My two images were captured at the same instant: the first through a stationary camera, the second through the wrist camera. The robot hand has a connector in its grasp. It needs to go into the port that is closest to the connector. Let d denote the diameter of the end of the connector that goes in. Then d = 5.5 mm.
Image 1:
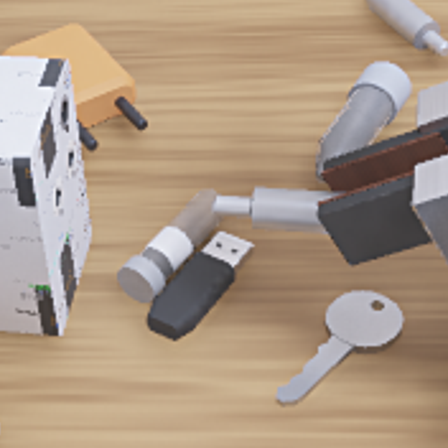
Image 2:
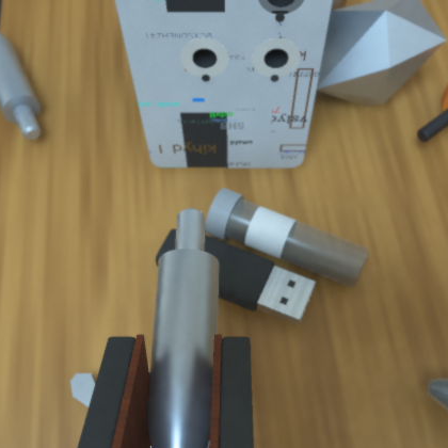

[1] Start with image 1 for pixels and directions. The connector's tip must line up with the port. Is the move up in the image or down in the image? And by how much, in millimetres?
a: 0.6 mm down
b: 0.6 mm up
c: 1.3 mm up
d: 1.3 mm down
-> a

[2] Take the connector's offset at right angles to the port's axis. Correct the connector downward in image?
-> Yes

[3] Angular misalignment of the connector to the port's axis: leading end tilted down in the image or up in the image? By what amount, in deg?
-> 0 degrees

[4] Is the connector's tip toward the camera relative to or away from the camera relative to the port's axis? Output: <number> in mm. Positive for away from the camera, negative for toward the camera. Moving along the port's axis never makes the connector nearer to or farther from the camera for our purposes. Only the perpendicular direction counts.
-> -2.3

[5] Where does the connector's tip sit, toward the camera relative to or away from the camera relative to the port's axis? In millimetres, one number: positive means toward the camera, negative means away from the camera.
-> 2.3

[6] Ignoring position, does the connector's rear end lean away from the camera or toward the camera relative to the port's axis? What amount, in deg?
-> Toward, 1 degree

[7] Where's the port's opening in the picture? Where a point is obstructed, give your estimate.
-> (57, 196)

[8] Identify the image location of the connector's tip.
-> (213, 205)

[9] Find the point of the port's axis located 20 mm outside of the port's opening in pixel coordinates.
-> (128, 201)

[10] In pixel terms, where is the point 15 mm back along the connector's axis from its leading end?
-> (269, 208)

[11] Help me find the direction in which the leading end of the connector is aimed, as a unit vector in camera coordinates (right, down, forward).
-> [-0.97, -0.08, 0.21]

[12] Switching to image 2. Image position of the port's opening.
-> (204, 58)

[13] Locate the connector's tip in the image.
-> (191, 213)

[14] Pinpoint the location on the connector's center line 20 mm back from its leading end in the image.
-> (186, 308)

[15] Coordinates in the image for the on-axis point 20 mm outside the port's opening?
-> (202, 125)

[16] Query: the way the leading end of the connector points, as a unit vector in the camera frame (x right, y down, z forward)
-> [0.01, -0.90, 0.43]

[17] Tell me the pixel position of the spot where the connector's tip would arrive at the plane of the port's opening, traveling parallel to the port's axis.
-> (198, 51)

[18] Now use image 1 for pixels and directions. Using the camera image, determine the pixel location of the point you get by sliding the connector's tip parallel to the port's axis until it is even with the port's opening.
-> (56, 194)
